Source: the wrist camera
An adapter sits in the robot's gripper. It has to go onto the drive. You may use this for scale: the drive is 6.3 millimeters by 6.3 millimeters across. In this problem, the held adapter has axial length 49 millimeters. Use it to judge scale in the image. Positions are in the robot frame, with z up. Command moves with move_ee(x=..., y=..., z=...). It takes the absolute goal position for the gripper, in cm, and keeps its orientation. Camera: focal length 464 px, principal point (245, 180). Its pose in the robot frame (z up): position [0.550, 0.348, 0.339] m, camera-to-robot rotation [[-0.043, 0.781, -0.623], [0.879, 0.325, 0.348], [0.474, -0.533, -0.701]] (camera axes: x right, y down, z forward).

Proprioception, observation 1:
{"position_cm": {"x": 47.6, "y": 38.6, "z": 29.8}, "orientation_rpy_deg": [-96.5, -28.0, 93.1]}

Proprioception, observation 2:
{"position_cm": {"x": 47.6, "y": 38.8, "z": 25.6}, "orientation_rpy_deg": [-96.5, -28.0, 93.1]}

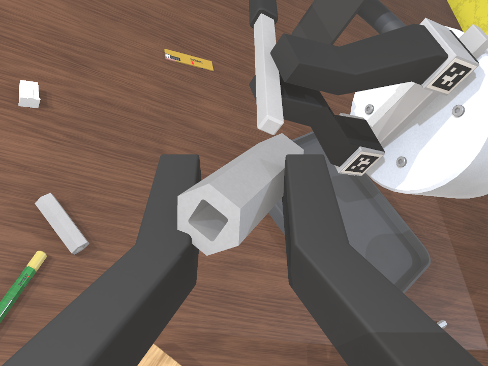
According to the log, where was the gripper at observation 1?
{"x": 47.6, "y": 38.6, "z": 29.8}
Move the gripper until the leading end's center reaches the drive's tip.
move_ee(x=46.1, y=38.6, z=25.3)
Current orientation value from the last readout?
[-96.5, -28.0, 93.1]
